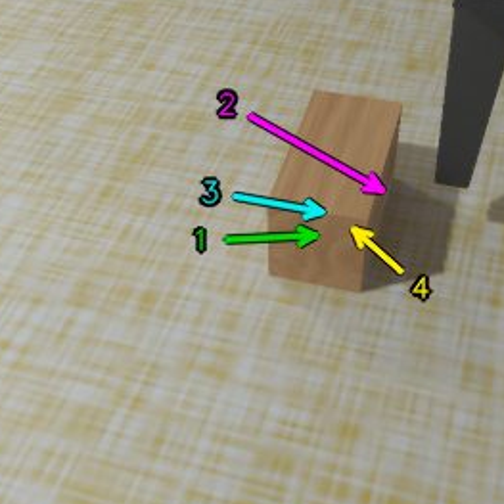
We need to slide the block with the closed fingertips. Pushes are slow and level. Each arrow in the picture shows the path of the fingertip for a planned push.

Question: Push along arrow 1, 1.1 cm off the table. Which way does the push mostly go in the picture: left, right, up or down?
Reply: right

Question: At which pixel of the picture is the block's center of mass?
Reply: [336, 188]

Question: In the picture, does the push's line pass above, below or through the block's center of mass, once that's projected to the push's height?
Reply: Below it

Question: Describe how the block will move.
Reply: It slides, and turns counterclockwise by about 20° (seen from above).
